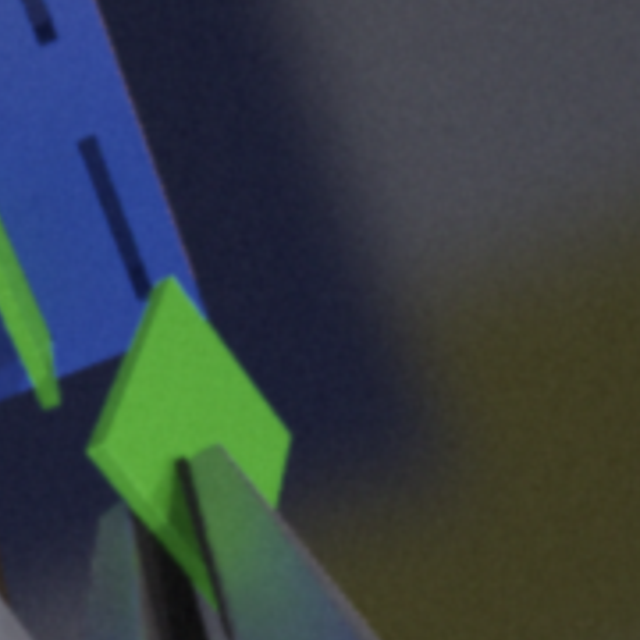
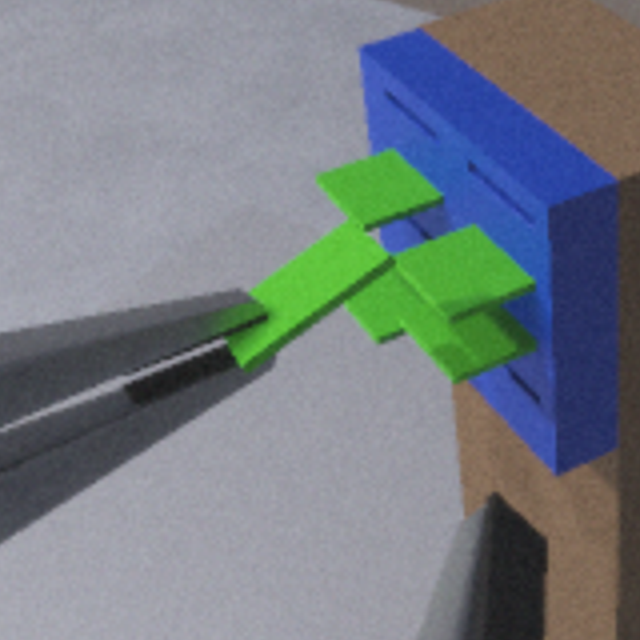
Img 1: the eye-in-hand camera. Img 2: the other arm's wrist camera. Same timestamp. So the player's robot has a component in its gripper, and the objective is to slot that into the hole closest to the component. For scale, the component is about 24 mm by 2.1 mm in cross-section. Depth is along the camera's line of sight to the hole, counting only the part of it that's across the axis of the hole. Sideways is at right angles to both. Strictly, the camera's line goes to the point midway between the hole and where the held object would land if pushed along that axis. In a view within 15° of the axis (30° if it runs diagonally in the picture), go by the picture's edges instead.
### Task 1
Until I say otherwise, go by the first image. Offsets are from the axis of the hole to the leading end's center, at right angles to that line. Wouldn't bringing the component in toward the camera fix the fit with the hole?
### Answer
Yes
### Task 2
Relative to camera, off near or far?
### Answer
Far
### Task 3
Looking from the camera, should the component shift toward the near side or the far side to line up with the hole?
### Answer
Near side
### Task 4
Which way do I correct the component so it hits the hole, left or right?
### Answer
left
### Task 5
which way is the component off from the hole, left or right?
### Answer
right
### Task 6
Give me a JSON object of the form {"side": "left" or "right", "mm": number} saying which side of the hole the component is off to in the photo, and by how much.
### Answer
{"side": "right", "mm": 6.1}
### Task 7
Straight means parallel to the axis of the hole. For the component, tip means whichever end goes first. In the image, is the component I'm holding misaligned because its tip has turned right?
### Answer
Yes
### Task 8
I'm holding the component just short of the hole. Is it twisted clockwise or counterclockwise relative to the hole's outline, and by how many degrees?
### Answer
Counterclockwise, 16 degrees.
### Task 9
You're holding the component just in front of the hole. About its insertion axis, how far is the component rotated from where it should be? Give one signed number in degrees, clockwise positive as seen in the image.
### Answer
-16°
